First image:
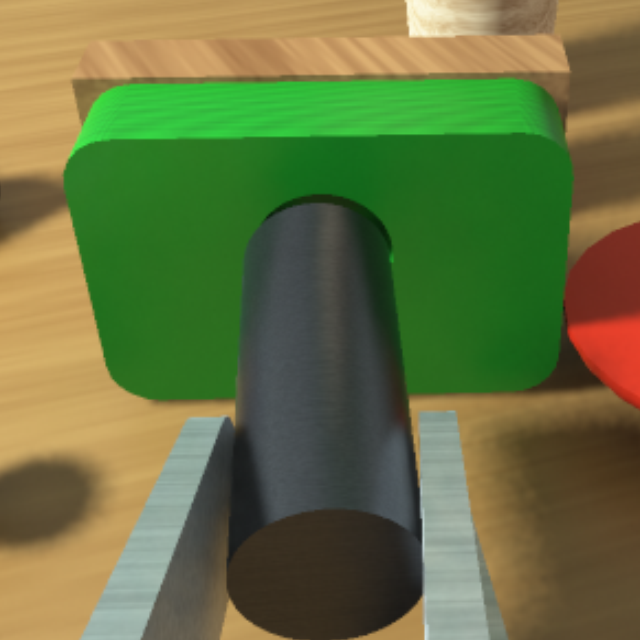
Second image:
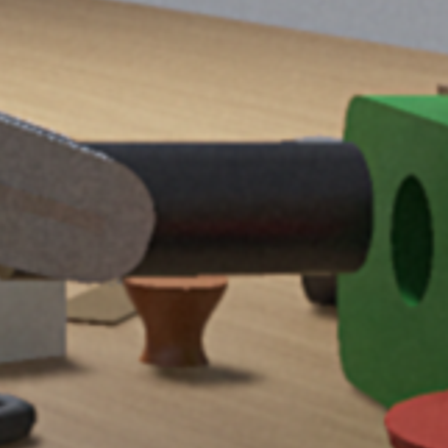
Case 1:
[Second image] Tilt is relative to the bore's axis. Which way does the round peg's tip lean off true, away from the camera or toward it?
Away
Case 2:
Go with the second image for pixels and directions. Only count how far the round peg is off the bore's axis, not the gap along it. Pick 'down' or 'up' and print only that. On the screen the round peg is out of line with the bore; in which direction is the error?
up
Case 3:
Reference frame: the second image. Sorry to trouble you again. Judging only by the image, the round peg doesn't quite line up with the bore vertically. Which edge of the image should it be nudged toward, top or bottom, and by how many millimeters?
Bottom, 5.9 mm
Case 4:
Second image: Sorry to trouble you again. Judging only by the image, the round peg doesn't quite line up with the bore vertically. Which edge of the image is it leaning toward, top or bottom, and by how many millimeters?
Top, 5.9 mm
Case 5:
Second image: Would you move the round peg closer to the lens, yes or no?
No
